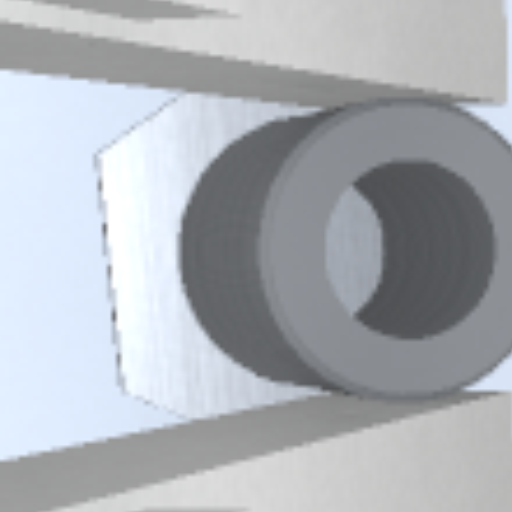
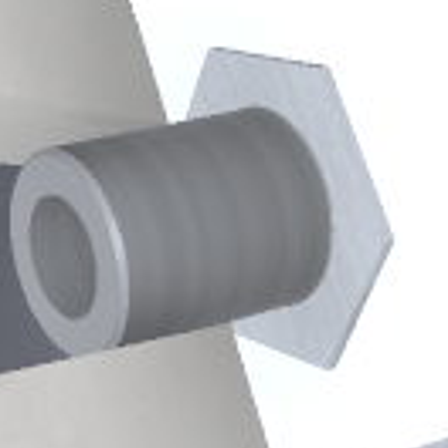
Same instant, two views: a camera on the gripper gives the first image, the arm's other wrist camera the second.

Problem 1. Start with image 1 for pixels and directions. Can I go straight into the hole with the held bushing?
Yes. It's lined up and straight, so slide it straight in.
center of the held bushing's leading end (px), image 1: [310, 251]
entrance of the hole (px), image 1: [310, 250]
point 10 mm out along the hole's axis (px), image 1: [349, 251]
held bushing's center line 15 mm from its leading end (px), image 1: [374, 250]
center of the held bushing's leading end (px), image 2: [264, 207]
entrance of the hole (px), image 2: [266, 207]
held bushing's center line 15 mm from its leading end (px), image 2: [134, 239]
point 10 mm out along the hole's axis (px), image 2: [182, 227]
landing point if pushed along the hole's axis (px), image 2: [266, 206]
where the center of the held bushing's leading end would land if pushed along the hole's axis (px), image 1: [309, 251]
